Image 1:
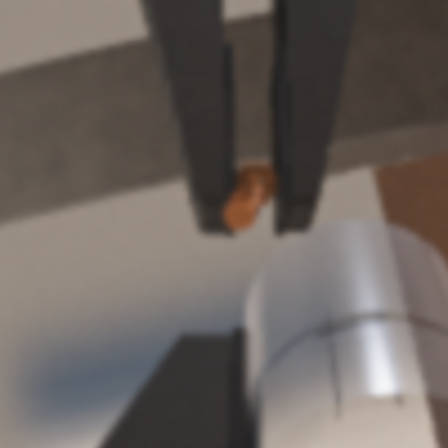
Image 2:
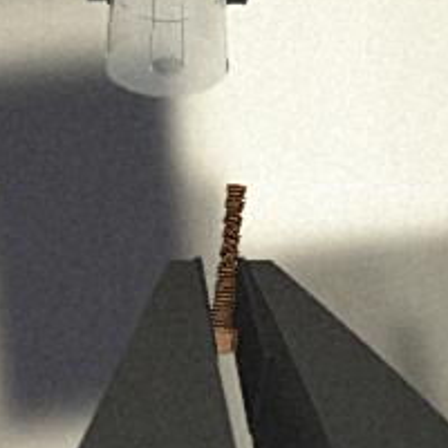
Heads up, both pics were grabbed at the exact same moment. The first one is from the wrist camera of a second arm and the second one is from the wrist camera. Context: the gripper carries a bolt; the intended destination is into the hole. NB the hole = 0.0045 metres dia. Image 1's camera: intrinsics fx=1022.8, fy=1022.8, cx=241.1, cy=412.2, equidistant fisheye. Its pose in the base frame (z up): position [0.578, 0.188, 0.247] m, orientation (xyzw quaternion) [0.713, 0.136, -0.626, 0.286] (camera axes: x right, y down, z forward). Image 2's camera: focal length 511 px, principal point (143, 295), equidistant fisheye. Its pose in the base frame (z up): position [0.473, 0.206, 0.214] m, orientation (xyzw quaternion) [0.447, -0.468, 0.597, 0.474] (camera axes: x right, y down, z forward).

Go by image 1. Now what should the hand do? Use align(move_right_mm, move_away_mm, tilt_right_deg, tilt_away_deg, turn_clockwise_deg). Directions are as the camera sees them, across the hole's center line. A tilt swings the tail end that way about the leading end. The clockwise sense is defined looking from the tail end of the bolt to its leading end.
align(8.9, 1.6, -3, -15, 0)

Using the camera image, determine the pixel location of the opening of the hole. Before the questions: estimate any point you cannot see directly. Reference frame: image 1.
(353, 316)

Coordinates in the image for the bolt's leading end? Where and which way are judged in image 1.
(240, 216)

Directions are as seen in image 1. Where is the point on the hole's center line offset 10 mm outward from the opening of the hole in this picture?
(342, 259)

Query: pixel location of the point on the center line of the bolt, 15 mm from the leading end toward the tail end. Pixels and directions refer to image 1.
(252, 191)

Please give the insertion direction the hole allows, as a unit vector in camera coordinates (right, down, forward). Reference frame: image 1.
[0.00, 0.59, -0.81]

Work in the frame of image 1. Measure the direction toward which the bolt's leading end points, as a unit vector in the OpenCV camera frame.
[-0.09, 0.37, -0.93]

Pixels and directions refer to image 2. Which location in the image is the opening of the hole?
(167, 67)

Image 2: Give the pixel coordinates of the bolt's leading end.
(237, 184)

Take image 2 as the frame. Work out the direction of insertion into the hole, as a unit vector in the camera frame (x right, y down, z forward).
[0.03, -0.99, 0.12]

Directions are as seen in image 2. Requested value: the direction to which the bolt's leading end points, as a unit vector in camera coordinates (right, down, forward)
[0.11, -0.99, -0.13]

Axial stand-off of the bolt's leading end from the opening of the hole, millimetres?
17.4 mm

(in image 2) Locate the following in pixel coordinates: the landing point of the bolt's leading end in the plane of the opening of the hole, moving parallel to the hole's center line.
(233, 68)

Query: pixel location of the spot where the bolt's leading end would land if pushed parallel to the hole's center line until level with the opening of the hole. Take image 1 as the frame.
(239, 308)
